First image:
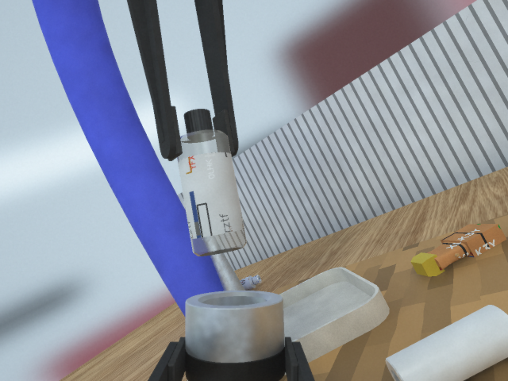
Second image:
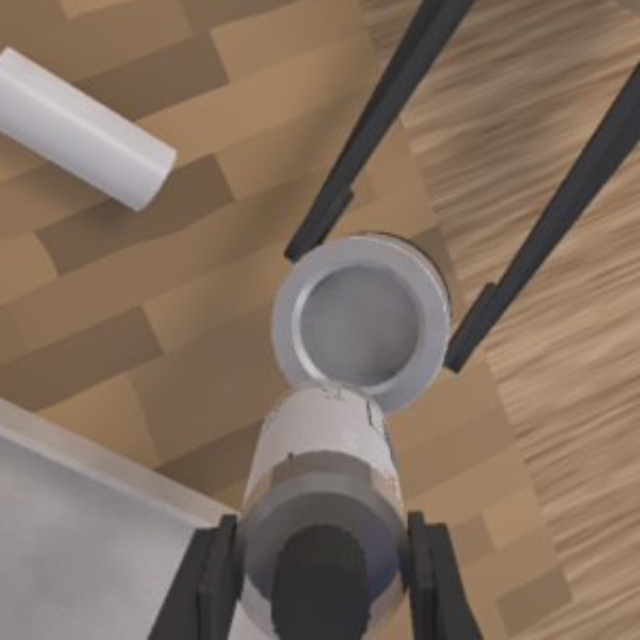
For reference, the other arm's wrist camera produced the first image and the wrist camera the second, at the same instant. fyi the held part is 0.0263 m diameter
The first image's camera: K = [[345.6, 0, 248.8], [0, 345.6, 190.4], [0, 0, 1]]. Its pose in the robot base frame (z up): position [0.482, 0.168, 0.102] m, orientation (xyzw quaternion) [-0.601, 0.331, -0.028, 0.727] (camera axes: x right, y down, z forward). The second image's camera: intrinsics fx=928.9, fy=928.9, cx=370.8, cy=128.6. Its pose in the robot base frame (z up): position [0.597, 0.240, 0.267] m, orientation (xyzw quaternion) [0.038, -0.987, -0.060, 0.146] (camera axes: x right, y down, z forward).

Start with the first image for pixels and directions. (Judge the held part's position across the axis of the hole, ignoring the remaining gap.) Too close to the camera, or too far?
Too far.
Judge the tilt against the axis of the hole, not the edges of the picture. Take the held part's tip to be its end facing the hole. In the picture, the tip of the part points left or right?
right
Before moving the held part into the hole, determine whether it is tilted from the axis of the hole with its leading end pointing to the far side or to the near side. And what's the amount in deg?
far side, 2°
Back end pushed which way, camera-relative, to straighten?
Away from the camera.
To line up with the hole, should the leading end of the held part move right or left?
right
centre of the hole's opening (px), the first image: (234, 298)
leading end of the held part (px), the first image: (220, 251)
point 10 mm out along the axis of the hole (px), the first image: (234, 273)
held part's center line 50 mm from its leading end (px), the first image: (203, 150)
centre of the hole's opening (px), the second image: (358, 327)
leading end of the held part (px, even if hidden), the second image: (324, 439)
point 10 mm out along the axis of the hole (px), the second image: (352, 334)
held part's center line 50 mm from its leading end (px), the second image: (322, 547)
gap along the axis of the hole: 18.5 mm
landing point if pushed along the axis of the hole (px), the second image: (338, 417)
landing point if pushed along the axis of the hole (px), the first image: (221, 291)
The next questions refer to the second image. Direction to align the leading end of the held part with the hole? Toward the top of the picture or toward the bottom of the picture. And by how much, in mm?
up, 20.1 mm
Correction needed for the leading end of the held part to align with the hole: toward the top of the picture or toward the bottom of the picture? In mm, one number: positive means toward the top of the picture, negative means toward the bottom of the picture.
20.1
